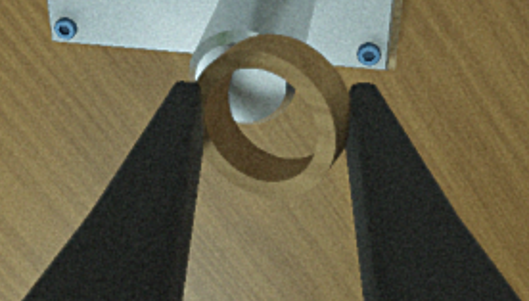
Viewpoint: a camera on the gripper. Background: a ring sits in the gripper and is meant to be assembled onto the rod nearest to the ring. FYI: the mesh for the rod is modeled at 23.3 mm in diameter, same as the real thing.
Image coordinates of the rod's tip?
(240, 83)

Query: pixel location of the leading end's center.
(280, 105)

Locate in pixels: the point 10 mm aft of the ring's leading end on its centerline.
(259, 126)

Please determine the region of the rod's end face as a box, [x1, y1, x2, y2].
[195, 43, 285, 121]

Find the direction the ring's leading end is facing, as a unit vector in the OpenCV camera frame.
[0.43, -0.34, 0.84]

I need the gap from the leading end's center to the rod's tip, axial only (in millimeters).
6

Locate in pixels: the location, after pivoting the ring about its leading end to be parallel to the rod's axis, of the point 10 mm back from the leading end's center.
(273, 133)

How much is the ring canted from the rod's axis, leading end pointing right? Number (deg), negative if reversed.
17.3

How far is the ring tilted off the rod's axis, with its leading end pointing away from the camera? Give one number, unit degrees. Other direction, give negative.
2.2

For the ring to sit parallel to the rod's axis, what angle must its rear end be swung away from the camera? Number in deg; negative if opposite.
2.2

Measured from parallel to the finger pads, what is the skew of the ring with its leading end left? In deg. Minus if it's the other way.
-24.0
